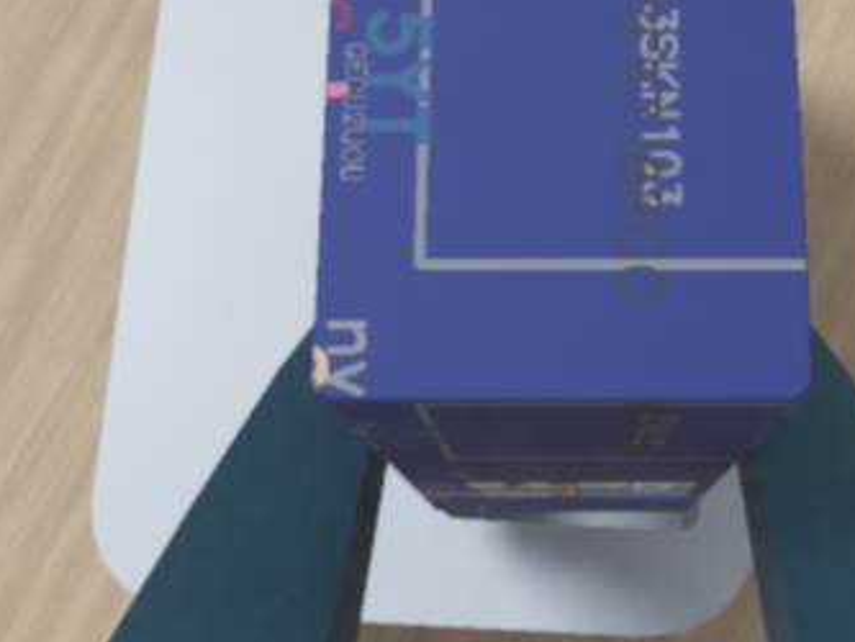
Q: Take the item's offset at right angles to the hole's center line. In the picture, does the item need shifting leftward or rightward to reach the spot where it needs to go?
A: It needs shifting rightward.
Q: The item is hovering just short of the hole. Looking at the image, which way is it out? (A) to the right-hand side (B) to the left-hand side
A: B
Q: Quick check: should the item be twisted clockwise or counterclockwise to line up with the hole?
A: clockwise
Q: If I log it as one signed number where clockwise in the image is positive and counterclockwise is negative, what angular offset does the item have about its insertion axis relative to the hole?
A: -3°
